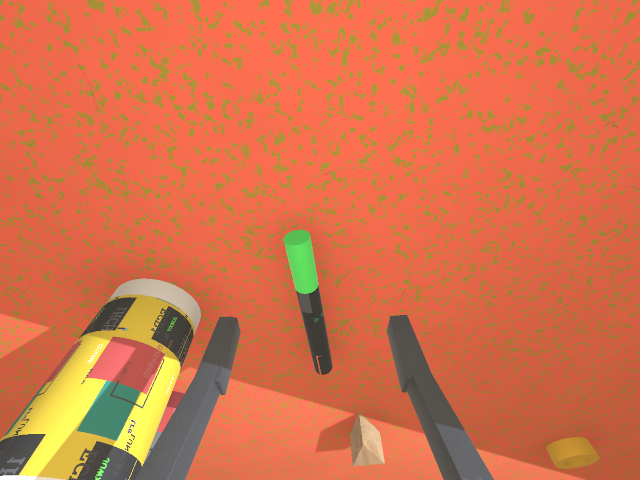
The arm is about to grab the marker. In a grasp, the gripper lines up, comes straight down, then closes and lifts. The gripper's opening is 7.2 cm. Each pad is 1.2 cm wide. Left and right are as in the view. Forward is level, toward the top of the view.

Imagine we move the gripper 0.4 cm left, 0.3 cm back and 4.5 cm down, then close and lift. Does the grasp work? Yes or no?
No

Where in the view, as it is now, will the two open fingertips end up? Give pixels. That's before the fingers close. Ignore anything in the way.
(248, 267) and (365, 266)

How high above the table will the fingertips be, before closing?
1.5 cm

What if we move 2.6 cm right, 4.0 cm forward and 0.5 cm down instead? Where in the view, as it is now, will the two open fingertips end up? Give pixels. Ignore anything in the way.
(289, 251) and (460, 251)

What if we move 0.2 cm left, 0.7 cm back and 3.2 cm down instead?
(249, 287) and (372, 286)
